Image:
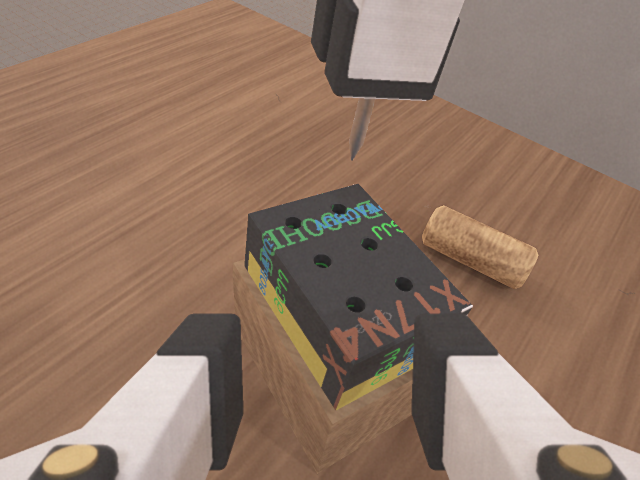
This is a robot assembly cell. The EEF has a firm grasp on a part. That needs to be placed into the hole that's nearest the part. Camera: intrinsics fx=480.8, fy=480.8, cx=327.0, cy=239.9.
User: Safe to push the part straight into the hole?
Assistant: Yes. It's lined up and straight, so push it straight in.

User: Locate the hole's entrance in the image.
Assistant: (339, 208)

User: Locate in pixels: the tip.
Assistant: (351, 159)

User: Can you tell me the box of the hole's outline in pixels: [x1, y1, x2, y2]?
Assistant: [331, 202, 347, 213]

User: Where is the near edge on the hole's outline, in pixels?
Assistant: (338, 213)

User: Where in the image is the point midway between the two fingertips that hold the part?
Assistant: (368, 70)

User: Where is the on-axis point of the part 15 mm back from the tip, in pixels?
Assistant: (364, 108)

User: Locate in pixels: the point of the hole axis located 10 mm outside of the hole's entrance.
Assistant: (346, 180)

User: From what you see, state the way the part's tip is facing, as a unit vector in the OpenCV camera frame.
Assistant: [-0.17, 0.70, 0.70]

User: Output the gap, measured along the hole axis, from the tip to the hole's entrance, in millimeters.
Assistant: 17 mm

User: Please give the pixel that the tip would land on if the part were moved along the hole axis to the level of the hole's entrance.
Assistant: (339, 208)

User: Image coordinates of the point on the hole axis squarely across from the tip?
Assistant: (351, 160)
